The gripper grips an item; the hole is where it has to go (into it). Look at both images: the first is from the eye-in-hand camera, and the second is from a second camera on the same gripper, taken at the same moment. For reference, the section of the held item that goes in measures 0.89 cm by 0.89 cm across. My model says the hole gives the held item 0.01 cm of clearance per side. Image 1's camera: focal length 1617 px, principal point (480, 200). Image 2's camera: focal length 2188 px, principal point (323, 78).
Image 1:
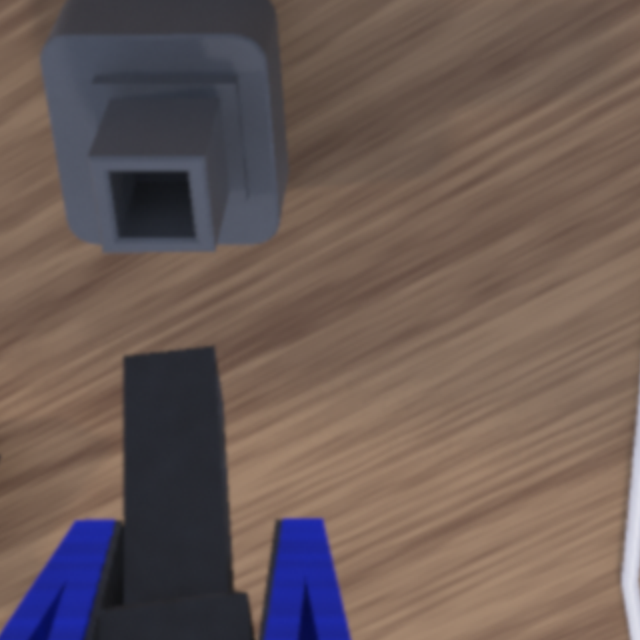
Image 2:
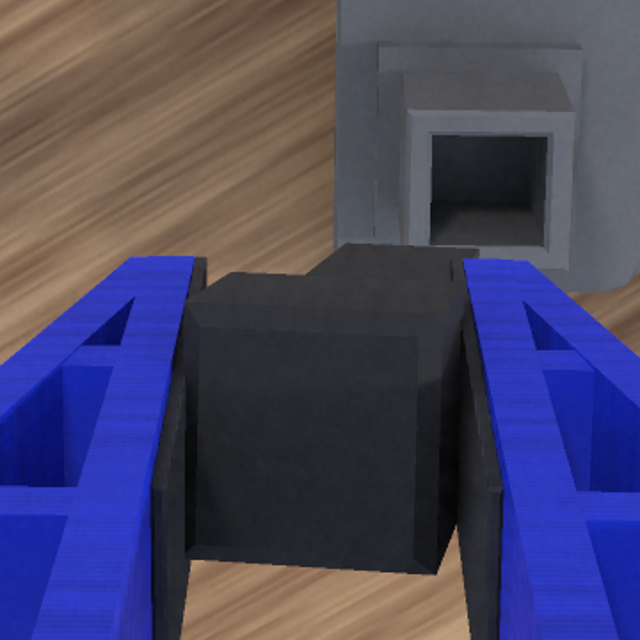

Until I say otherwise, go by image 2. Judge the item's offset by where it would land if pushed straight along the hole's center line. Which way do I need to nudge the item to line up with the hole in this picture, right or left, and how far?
Right, 7.0 mm

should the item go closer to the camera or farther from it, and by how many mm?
farther from the camera, 2.1 mm

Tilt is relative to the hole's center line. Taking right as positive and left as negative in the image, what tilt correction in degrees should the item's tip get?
-6.6°

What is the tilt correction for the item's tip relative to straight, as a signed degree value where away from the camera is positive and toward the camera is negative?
-12.7°

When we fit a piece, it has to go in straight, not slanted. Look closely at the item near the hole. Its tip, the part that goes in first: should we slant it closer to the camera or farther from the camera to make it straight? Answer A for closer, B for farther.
A

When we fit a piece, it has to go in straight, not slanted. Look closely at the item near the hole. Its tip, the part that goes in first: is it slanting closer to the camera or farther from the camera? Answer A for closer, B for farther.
B
